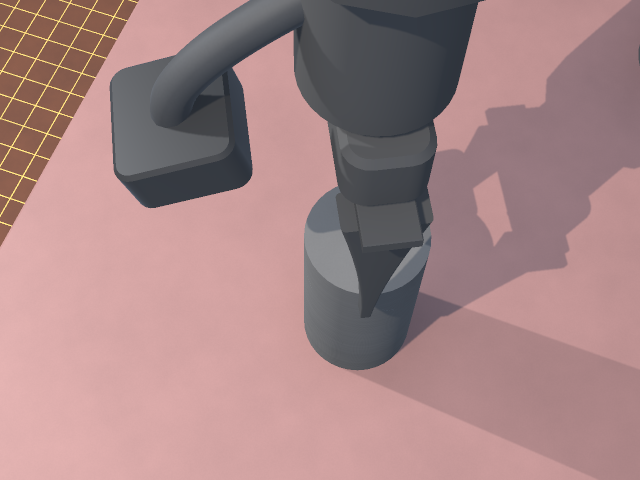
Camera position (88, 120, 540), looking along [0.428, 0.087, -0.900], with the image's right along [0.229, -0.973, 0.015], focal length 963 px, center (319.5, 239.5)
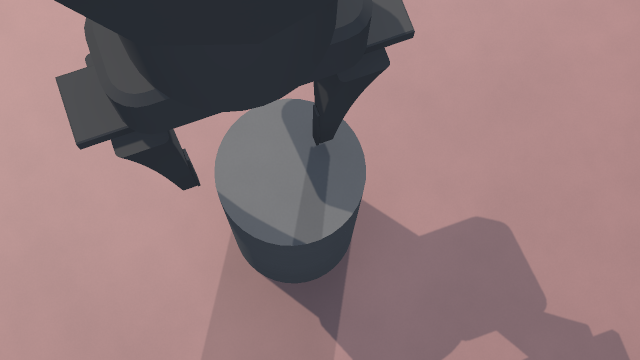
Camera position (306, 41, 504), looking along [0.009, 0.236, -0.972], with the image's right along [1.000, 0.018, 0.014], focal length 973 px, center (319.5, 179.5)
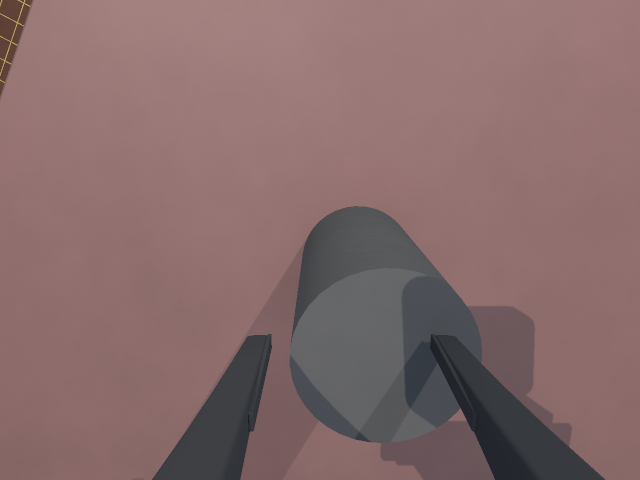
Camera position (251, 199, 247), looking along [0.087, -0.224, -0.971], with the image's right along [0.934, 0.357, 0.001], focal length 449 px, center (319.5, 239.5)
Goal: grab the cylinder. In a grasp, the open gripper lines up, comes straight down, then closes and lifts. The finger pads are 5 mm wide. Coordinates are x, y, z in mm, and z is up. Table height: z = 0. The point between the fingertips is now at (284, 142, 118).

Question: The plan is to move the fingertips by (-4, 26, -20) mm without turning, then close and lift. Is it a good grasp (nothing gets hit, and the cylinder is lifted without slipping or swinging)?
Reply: No
